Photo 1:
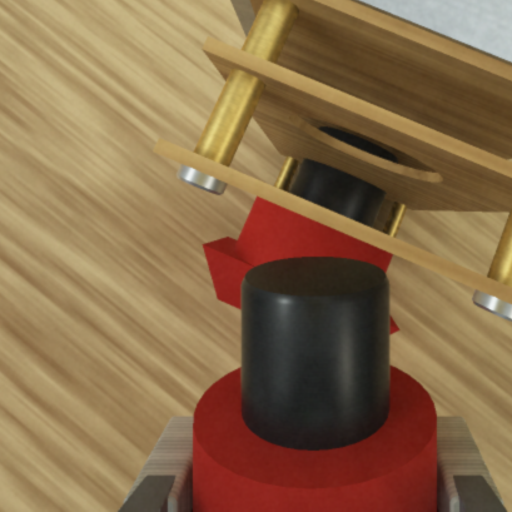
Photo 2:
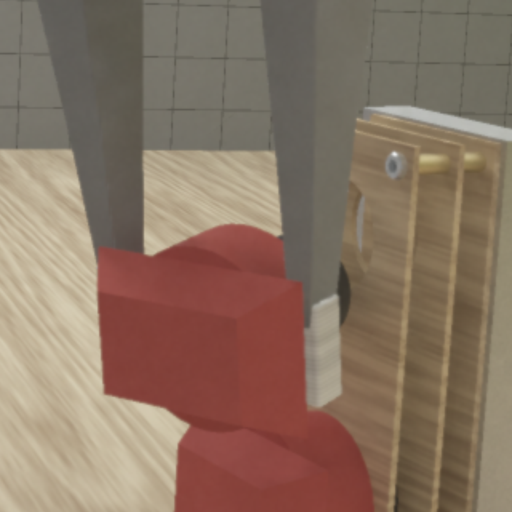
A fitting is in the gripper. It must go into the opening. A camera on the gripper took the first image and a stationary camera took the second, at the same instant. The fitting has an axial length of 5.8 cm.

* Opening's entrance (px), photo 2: [339, 233]
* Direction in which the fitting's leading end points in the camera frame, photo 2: [0.58, -0.26, 0.77]
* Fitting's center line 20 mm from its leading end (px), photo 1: [315, 376]
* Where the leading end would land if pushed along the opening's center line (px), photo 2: [338, 282]
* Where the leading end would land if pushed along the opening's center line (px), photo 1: [336, 223]
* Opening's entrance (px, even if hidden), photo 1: [334, 224]

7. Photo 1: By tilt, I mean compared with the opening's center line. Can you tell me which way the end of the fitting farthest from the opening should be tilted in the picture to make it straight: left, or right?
Left

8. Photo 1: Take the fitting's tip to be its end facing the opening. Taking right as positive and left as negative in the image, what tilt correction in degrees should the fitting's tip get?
22°
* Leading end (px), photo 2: [305, 284]
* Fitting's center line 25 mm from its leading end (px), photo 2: [249, 314]
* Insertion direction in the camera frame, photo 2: [0.85, -0.05, 0.53]
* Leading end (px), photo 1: [315, 273]
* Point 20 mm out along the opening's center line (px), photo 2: [274, 237]

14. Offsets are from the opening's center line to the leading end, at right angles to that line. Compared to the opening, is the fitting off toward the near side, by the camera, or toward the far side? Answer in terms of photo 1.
Toward the far side, 12.5 mm.

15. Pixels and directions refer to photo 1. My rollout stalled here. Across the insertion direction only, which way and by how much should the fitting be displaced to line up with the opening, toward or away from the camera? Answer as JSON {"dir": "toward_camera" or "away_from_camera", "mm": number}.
{"dir": "toward_camera", "mm": 12.5}

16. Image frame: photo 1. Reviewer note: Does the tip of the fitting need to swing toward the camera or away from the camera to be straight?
The tip needs to swing 10° away from the camera.

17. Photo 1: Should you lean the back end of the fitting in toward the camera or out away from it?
toward
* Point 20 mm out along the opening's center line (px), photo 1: [287, 337]

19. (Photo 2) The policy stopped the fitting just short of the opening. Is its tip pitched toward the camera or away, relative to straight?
Its tip is pitched away from the camera.

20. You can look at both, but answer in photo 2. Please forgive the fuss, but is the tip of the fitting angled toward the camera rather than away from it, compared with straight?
No
